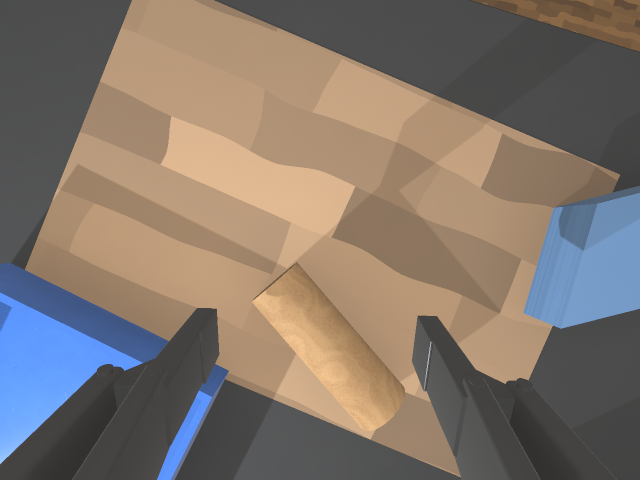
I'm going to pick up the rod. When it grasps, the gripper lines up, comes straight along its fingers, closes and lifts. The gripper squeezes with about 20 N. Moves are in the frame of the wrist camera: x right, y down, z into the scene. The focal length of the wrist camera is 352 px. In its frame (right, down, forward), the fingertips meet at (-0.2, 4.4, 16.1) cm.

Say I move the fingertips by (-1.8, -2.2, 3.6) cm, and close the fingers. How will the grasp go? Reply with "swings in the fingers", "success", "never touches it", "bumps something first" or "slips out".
slips out

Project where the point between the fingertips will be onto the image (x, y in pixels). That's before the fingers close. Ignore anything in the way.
(285, 279)
